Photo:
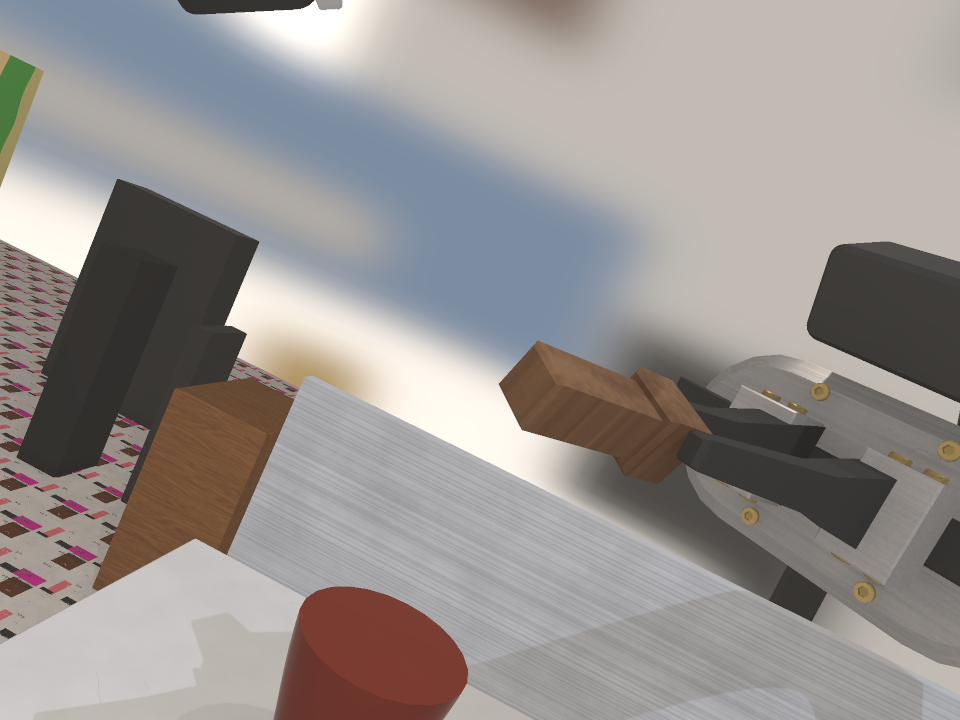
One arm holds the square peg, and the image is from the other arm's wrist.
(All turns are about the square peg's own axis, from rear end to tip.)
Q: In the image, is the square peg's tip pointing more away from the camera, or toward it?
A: toward
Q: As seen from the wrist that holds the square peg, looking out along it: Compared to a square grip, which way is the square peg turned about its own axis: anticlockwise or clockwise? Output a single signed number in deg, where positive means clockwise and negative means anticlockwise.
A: -21
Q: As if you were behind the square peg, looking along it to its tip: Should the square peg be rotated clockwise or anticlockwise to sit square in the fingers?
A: clockwise
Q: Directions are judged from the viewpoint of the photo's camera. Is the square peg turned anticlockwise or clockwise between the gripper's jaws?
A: clockwise
